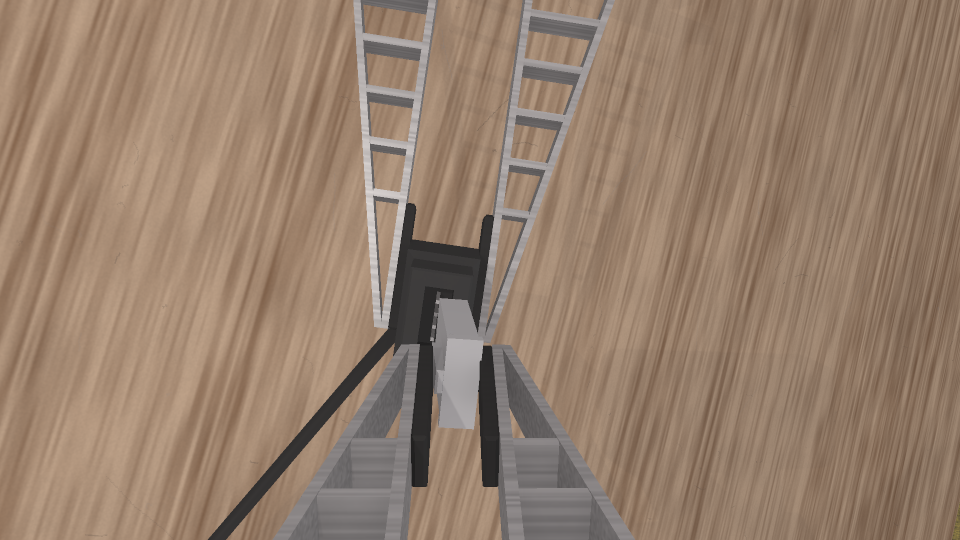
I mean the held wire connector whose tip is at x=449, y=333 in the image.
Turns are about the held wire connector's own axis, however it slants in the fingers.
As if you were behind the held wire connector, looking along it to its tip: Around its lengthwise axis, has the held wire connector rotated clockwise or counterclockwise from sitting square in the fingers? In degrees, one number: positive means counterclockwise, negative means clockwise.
-5
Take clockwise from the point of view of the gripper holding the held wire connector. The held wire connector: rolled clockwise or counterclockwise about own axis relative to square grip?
Clockwise
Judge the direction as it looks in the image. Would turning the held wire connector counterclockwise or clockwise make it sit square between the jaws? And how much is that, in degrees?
5 degrees counterclockwise
